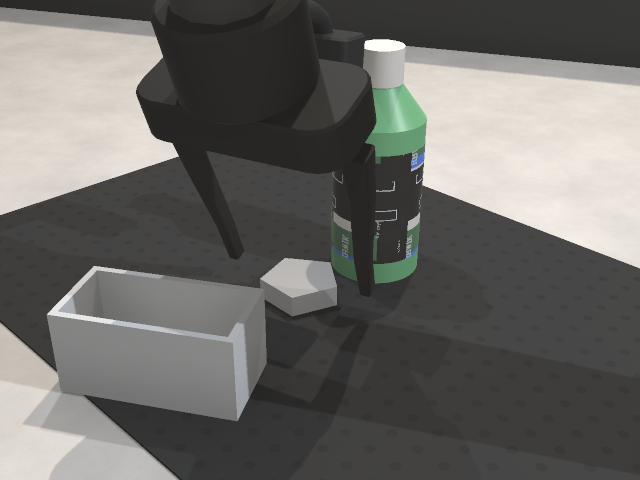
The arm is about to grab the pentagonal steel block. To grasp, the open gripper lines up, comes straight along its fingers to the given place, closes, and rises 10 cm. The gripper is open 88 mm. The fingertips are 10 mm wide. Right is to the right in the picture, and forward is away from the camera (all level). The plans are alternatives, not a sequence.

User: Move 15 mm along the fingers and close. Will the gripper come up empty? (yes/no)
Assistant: no

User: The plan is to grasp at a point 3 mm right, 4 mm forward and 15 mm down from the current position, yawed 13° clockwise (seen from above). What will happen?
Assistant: It's held firmly, and lifts cleanly.

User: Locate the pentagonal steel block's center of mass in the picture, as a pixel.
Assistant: (301, 285)

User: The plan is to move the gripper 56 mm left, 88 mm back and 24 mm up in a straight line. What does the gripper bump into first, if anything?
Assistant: The tray

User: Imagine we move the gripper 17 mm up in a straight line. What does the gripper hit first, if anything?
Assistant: Nothing

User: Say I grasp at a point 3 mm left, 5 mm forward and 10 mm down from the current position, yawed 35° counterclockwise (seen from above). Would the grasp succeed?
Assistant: Yes.

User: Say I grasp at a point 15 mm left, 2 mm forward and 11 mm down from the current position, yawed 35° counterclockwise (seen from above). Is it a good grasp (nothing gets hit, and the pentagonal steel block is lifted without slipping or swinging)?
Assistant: Yes.

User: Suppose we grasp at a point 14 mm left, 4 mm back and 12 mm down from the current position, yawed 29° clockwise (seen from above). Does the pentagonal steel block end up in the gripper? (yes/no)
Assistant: yes

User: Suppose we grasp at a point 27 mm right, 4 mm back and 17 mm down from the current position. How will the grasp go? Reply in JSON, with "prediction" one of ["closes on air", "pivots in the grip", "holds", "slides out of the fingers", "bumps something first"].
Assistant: {"prediction": "bumps something first"}

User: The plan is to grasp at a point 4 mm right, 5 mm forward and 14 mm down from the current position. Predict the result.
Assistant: It's held firmly, and lifts cleanly.

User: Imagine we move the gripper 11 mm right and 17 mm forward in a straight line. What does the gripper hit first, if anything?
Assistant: The bottle
